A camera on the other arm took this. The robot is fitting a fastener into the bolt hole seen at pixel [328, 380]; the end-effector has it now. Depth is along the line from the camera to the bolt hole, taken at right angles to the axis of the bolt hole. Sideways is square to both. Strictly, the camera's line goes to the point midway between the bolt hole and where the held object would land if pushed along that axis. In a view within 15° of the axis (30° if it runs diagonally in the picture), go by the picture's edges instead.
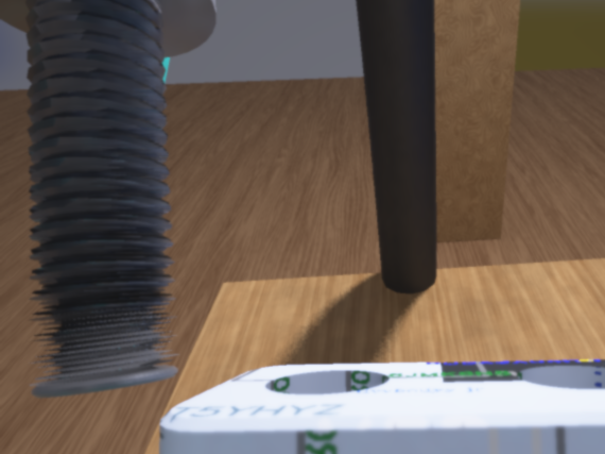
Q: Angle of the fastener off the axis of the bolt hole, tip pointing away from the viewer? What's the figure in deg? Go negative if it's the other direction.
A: -5
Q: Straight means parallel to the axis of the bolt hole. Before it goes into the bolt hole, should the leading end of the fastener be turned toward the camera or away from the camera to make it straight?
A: away
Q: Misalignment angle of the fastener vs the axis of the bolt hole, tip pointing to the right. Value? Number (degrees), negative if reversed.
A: +4
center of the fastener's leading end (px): [110, 385]
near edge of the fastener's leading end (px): [95, 392]
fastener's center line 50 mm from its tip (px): [99, 21]
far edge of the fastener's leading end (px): [121, 380]
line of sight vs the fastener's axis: 86°
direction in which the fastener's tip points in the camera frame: [0.11, 0.99, -0.13]
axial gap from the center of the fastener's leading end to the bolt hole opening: 1.2 mm
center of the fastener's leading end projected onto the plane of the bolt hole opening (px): [109, 394]
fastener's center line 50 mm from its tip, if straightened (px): [121, 8]
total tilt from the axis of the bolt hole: 6°
